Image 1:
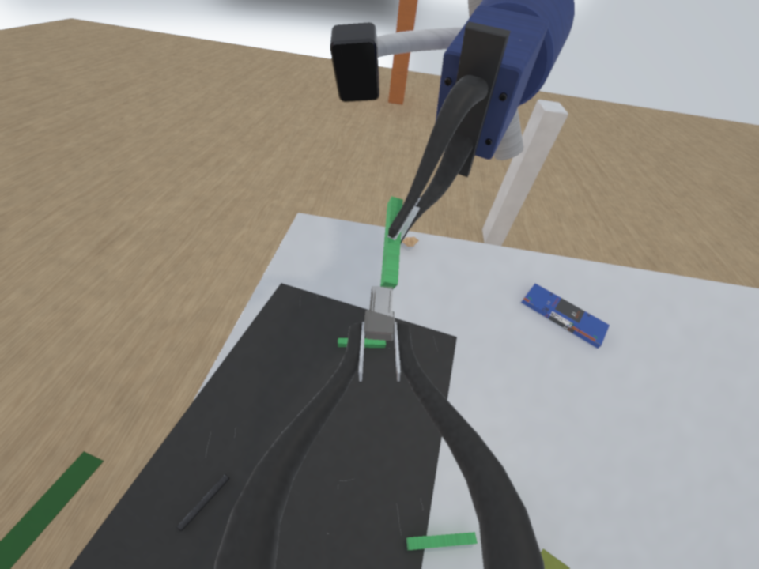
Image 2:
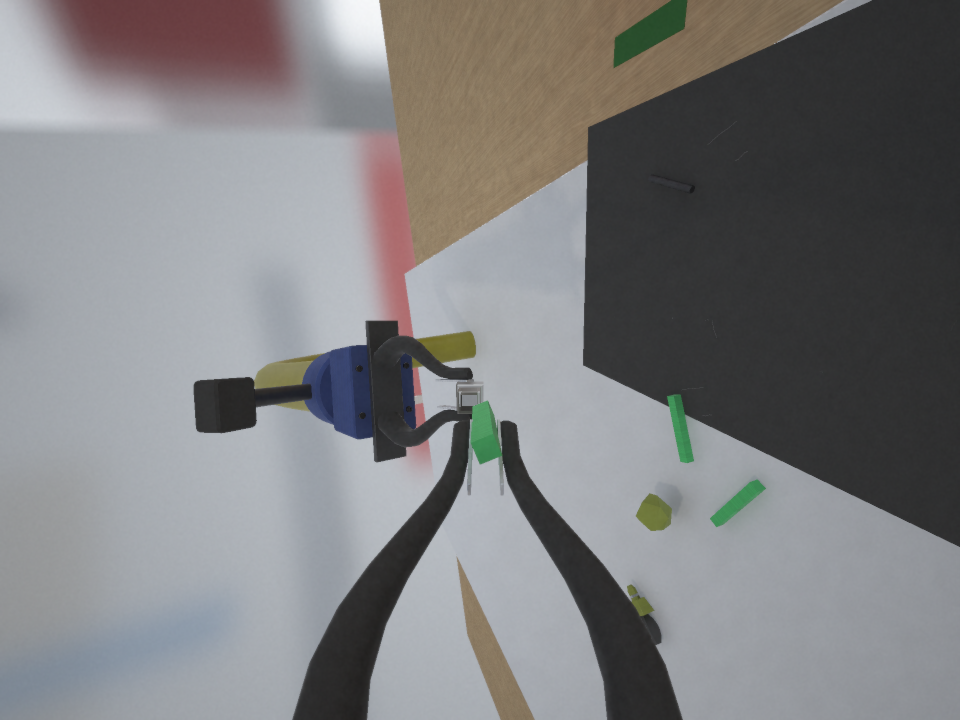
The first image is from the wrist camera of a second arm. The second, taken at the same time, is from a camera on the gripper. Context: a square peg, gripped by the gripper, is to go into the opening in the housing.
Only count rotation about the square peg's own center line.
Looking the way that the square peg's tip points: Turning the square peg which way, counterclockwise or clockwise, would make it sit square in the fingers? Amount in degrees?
22 degrees clockwise
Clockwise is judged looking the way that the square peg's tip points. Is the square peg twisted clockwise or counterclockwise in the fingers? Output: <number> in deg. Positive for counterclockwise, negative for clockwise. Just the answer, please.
22
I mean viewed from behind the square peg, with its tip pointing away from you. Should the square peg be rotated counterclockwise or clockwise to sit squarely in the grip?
Clockwise
